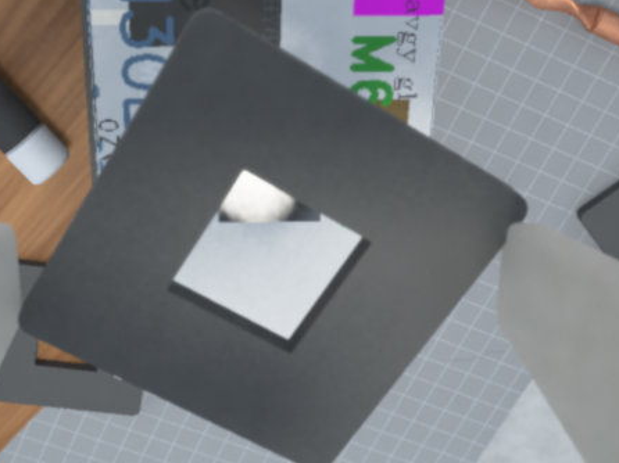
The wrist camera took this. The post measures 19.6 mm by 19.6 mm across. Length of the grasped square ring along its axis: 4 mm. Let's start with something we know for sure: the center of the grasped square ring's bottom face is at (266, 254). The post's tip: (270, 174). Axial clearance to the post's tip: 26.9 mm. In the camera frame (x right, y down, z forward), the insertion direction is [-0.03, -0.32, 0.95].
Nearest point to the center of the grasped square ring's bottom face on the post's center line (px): (285, 238)
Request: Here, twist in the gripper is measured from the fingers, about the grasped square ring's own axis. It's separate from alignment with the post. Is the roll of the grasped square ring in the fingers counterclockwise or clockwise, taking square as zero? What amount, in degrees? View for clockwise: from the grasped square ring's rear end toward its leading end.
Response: 31° clockwise
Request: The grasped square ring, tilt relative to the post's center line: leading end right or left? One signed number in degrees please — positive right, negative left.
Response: 0
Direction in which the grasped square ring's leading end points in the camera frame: [-0.03, -0.32, 0.95]
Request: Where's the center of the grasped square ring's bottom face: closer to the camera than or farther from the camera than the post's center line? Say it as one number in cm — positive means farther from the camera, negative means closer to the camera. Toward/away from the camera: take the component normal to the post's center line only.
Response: 0.20
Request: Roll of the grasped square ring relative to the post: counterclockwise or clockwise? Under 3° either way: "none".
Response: Clockwise
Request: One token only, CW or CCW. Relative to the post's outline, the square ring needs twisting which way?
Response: CCW
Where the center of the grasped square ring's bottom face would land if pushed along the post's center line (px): (254, 187)
